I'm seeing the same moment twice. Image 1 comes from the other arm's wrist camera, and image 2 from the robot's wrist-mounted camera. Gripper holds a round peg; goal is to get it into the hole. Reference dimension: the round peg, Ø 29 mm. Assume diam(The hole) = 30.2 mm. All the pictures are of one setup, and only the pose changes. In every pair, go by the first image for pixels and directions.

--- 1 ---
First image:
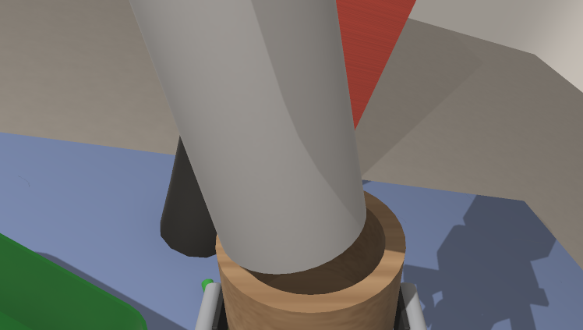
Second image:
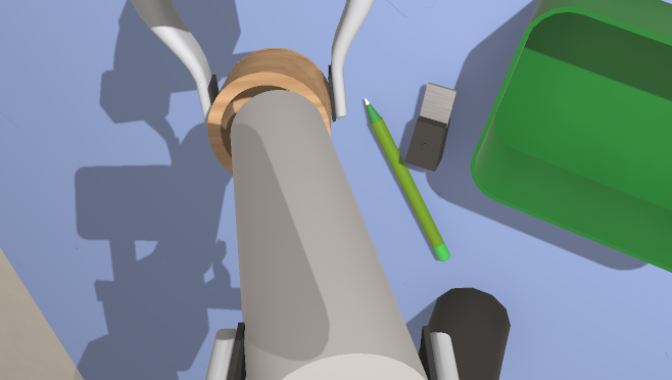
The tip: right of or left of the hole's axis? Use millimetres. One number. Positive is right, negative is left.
-3.6
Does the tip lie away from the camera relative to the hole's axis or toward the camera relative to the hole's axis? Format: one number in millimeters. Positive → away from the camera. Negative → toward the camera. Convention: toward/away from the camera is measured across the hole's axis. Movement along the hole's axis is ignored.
-0.5
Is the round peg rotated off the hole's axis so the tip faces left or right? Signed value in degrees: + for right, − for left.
10
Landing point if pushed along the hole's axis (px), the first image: [292, 238]
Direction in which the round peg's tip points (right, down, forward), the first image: [0.18, 0.79, 0.59]

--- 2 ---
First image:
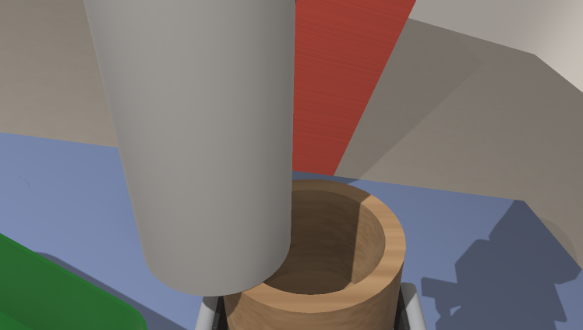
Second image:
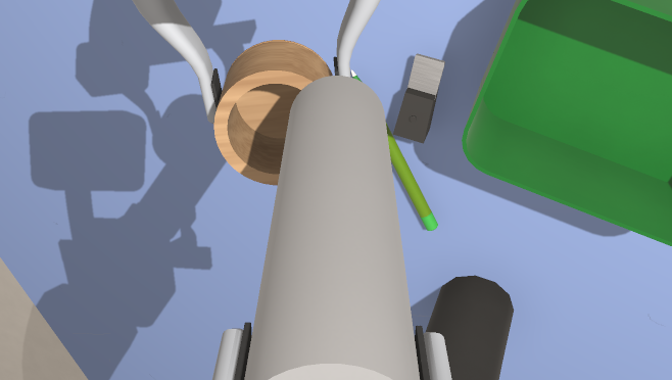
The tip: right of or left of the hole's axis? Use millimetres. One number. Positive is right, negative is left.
-18.5
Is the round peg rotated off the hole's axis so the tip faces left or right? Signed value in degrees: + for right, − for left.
-2
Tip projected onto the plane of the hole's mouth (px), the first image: [218, 241]
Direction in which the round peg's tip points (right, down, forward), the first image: [-0.03, 0.77, 0.63]

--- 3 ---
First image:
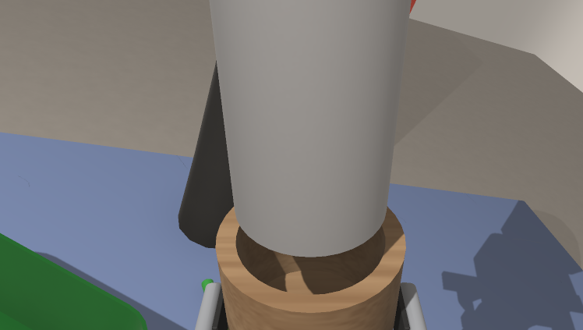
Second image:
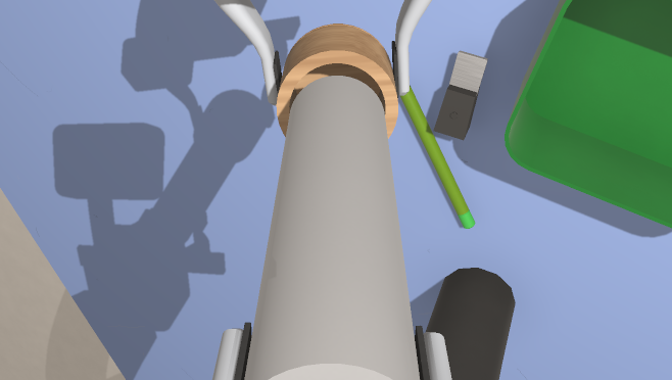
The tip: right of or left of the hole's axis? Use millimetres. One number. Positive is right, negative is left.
0.0
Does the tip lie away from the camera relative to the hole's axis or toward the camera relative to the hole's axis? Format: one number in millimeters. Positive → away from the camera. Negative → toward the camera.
0.0
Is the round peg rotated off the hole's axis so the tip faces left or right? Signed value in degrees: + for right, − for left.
0
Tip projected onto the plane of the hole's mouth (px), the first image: [310, 236]
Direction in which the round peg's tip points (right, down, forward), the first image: [0.01, 0.78, 0.62]

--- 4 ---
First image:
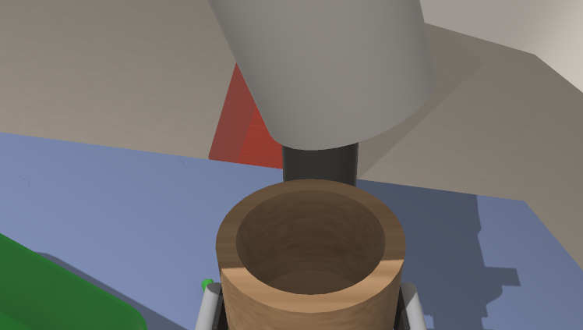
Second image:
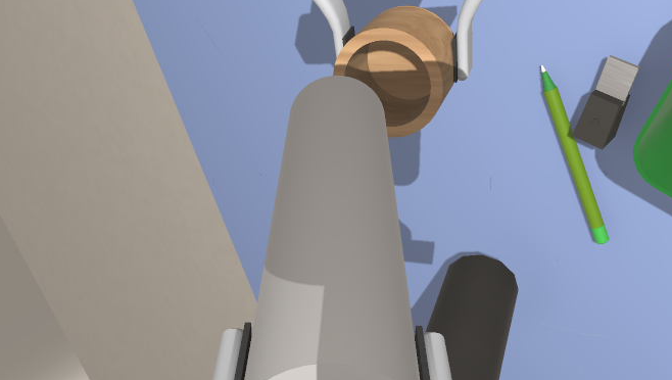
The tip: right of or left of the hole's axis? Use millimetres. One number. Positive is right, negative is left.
6.3
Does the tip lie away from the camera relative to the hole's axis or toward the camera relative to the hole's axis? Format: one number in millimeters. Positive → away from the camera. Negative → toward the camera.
0.9
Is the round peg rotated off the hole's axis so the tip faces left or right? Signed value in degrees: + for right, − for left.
19
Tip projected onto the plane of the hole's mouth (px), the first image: [341, 234]
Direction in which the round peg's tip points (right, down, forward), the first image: [0.34, 0.75, 0.57]

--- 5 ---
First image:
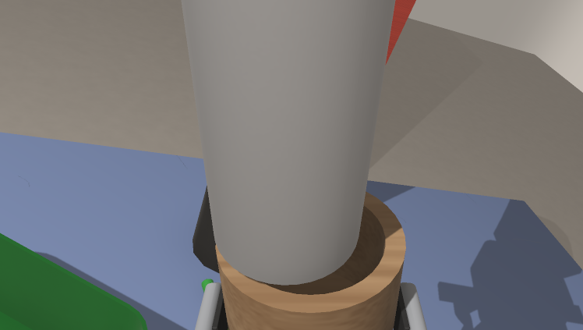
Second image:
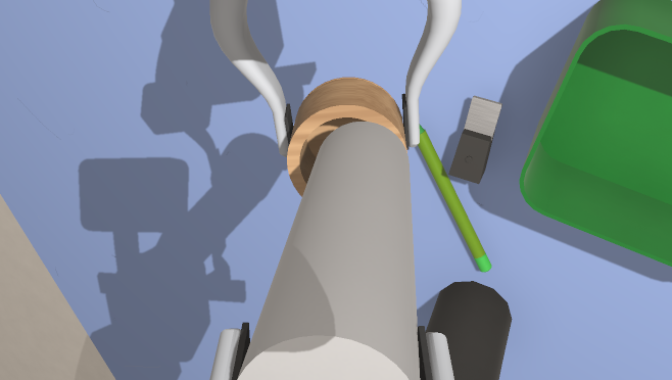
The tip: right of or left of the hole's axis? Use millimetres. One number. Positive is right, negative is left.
-4.7
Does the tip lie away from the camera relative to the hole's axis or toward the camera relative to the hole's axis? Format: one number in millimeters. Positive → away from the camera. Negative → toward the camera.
0.6
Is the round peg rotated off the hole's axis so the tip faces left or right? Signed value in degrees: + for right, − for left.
-2
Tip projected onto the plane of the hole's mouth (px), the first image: [287, 234]
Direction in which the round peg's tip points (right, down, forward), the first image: [-0.03, 0.72, 0.70]

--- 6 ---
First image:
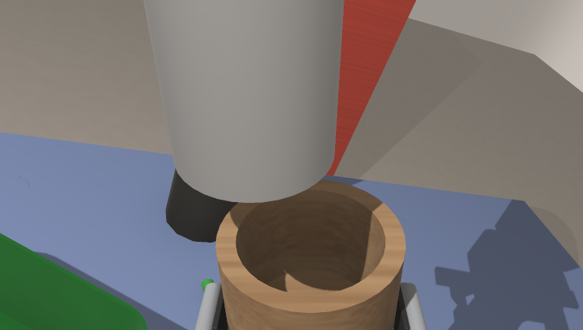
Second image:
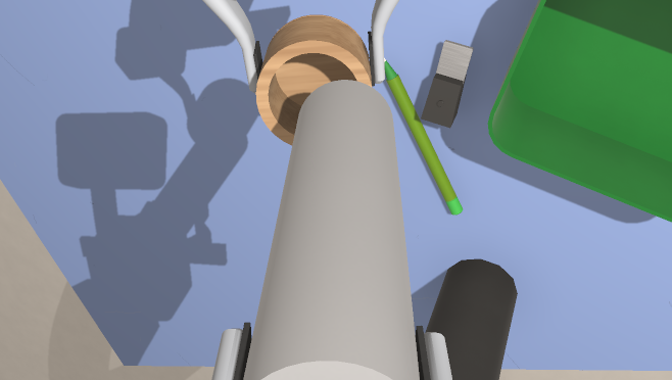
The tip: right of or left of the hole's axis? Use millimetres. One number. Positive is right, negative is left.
-9.9
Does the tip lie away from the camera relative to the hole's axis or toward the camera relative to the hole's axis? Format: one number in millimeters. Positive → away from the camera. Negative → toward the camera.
2.3
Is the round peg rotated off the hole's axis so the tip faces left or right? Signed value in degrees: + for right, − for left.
-1
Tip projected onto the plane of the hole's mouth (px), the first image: [261, 231]
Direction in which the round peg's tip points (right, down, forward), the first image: [-0.01, 0.76, 0.65]
